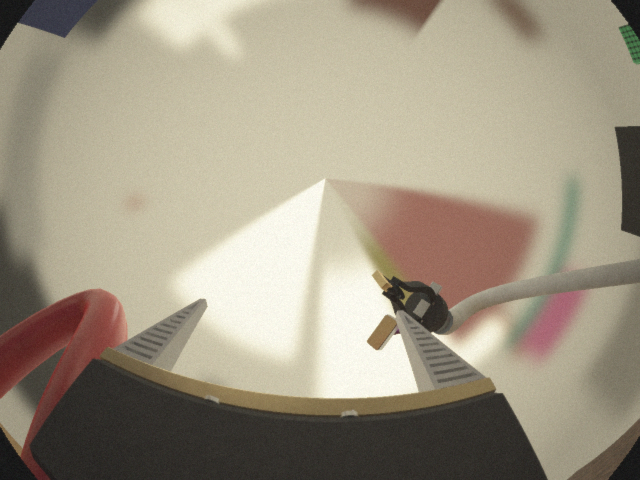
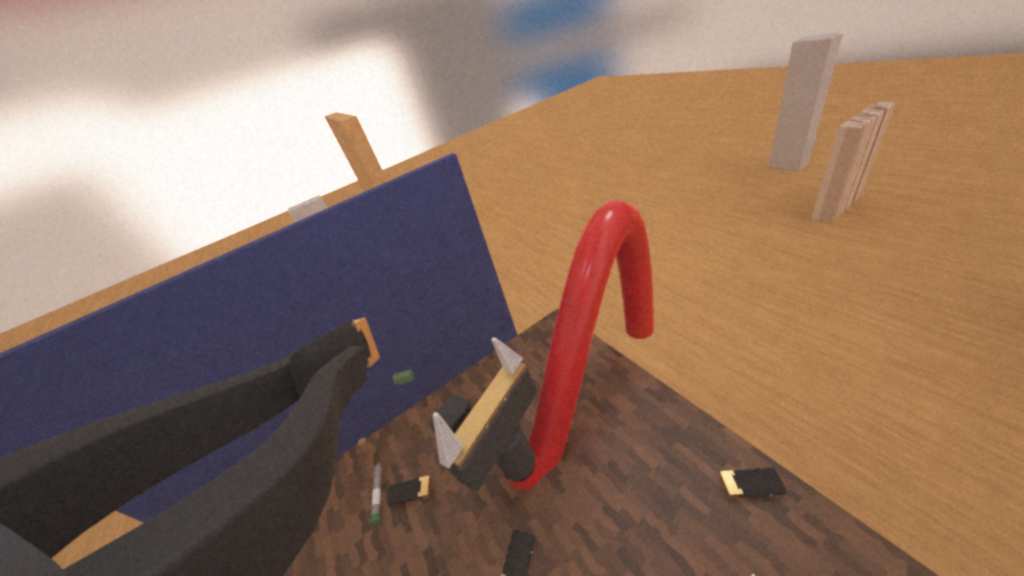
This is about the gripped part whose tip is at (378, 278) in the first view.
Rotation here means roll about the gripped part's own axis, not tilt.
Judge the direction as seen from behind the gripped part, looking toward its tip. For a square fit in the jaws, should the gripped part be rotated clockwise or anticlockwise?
clockwise

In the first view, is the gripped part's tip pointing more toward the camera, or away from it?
toward

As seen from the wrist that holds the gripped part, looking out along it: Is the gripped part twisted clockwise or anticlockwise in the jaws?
anticlockwise

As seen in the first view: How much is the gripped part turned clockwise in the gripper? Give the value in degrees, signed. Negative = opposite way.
16

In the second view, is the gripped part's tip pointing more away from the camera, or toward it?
away

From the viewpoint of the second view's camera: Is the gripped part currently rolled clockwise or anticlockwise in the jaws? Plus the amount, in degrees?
anticlockwise, 16°
